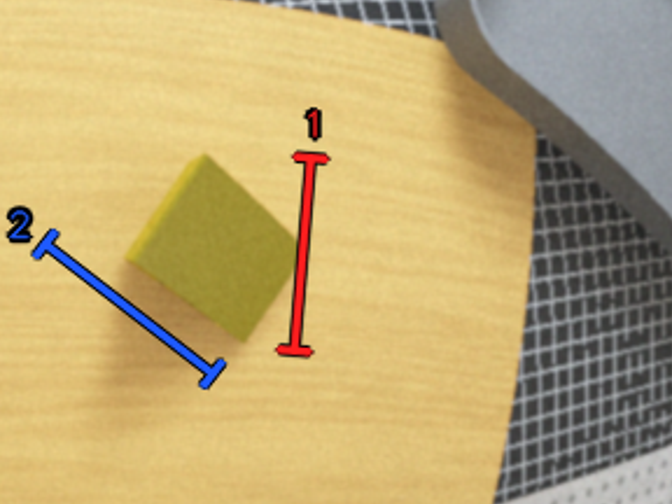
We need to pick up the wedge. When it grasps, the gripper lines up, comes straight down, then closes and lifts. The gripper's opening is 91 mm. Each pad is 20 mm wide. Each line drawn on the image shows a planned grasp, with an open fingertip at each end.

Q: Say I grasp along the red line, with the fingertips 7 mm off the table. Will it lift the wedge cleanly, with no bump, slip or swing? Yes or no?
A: No
